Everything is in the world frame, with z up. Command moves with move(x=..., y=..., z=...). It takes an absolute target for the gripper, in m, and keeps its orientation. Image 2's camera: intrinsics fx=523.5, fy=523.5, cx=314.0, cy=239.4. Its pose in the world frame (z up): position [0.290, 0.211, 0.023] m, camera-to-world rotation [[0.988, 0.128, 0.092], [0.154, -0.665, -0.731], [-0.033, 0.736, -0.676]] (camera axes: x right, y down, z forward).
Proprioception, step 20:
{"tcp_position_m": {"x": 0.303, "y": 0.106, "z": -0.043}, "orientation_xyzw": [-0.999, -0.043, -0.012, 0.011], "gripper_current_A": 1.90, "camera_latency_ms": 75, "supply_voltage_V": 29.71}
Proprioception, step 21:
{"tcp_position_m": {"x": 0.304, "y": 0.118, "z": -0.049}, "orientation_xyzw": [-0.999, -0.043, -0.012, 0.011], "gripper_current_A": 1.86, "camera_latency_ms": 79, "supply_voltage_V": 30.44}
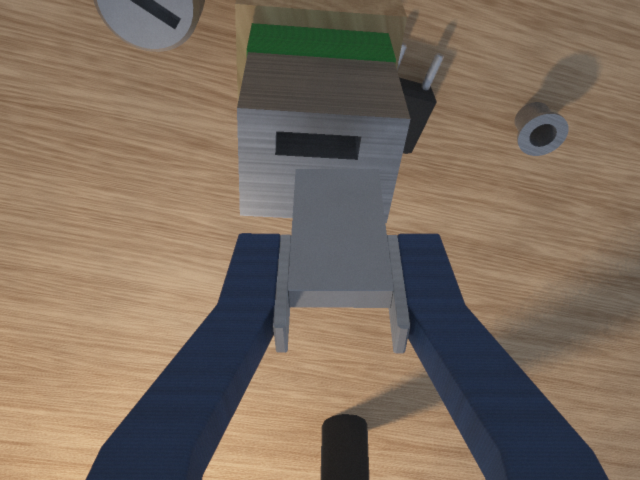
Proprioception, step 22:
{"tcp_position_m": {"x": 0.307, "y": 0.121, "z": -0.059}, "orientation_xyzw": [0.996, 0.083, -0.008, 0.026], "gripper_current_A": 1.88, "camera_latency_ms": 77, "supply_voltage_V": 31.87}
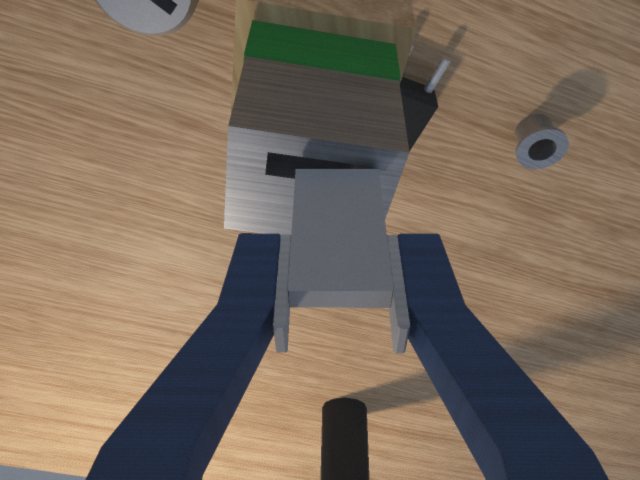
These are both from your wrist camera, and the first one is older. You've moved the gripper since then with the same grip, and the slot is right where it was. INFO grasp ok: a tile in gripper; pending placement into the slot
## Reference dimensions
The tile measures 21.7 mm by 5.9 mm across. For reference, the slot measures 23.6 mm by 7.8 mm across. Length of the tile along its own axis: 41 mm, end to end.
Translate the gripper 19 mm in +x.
move(x=0.326, y=0.121, z=-0.059)

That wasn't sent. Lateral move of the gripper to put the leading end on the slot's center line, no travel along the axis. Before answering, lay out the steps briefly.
Now at {"x": 0.307, "y": 0.121, "z": -0.059}
Move by {"x": -0.007, "y": 0.000, "z": 0.000}
x: 0.307 - 0.007 = 0.300
y: 0.121 + 0.000 = 0.121
z: -0.059 + 0.000 = -0.059
So: move(x=0.300, y=0.121, z=-0.059)

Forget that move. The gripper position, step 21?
{"x": 0.304, "y": 0.118, "z": -0.049}
